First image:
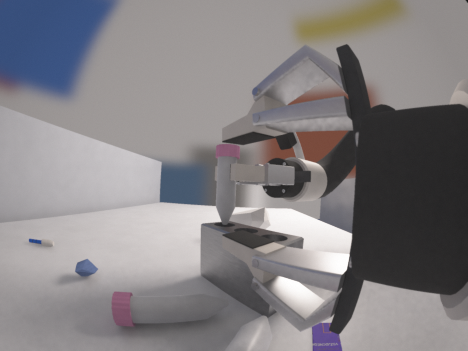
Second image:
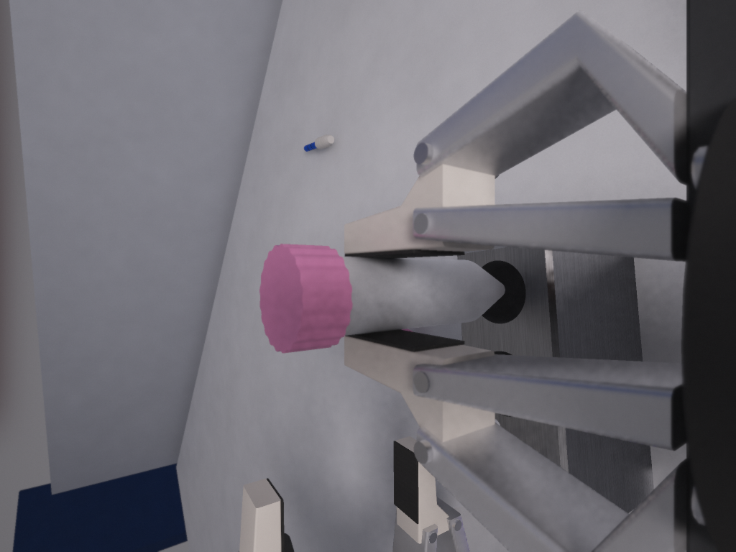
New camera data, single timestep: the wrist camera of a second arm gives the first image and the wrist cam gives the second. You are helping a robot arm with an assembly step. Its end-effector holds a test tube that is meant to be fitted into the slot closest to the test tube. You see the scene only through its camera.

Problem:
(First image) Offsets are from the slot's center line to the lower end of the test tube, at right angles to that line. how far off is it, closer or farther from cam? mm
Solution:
farther, 1.2 mm
